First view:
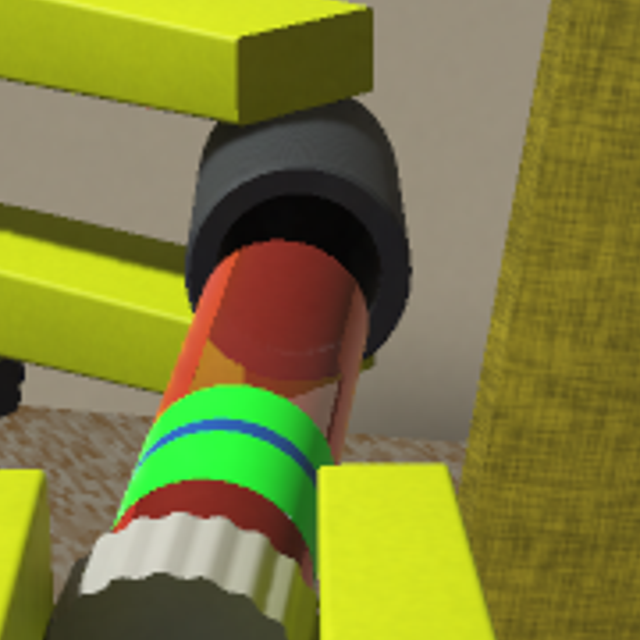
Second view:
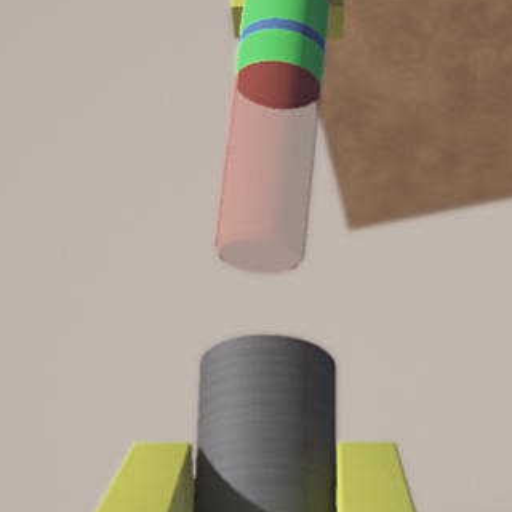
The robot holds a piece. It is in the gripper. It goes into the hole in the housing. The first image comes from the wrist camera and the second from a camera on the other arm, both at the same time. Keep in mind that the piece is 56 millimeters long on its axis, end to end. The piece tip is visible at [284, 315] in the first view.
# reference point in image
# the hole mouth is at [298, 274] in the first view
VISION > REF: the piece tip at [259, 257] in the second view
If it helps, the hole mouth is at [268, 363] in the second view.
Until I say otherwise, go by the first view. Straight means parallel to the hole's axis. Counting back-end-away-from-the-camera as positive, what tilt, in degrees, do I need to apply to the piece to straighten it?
-5 degrees
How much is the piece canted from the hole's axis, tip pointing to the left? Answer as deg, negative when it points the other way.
-6
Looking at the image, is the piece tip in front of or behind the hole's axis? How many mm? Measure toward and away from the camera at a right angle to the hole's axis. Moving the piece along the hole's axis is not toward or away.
in front, 1.5 mm
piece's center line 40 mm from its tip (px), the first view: [211, 566]
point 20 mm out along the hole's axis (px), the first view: [298, 351]
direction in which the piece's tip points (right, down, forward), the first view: [0.11, -0.43, 0.89]
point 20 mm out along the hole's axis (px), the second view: [270, 235]
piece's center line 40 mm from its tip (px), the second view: [286, 11]
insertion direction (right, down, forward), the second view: [0.01, 0.92, -0.38]
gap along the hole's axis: 15.8 mm
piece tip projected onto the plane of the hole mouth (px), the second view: [256, 360]
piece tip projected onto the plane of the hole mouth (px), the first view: [285, 257]
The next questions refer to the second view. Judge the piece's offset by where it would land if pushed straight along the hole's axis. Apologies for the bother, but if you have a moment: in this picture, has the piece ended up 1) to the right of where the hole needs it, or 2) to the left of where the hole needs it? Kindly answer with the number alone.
2
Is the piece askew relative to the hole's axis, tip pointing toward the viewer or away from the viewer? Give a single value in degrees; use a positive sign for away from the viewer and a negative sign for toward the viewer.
7
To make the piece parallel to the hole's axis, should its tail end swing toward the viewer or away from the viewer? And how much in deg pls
away, 7°
